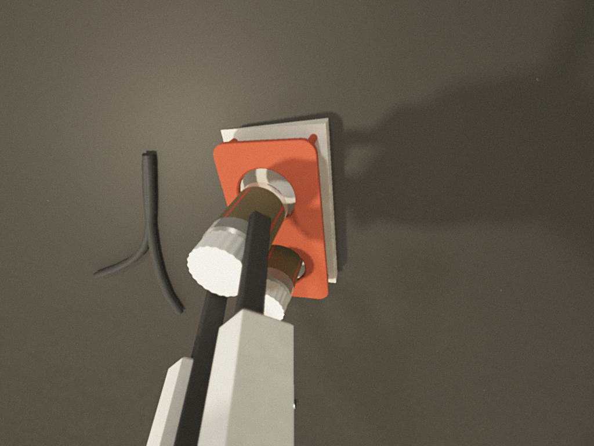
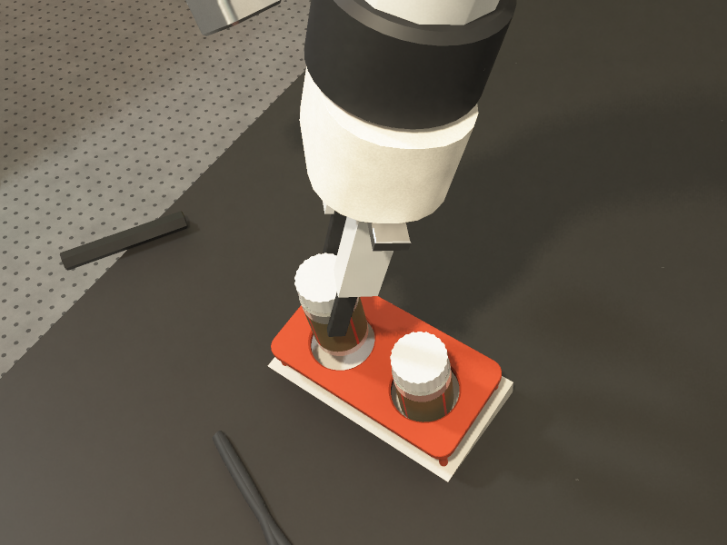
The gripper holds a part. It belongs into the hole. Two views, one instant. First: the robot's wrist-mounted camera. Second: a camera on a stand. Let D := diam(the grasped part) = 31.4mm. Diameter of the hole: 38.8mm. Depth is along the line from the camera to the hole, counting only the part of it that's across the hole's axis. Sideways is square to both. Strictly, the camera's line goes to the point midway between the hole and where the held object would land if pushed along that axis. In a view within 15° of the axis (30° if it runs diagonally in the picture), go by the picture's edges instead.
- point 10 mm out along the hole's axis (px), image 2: (339, 331)
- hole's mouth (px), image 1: (265, 197)
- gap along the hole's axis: 7.0 mm
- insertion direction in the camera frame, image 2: [0.14, 0.52, 0.84]
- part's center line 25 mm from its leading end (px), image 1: (249, 225)
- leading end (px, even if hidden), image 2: (342, 333)
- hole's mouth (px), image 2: (342, 339)
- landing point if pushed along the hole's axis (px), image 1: (267, 198)
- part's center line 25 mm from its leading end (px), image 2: (335, 312)
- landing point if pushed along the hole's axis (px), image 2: (344, 338)
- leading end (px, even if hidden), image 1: (264, 203)
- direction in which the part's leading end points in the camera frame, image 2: [0.14, 0.52, 0.84]
